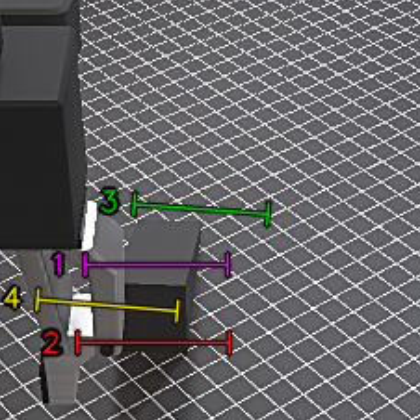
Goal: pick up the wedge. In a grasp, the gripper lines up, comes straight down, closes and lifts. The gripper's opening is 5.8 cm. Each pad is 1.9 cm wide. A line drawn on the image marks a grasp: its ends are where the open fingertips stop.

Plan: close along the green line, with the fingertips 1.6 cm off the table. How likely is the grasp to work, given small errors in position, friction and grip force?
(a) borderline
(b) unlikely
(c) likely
b
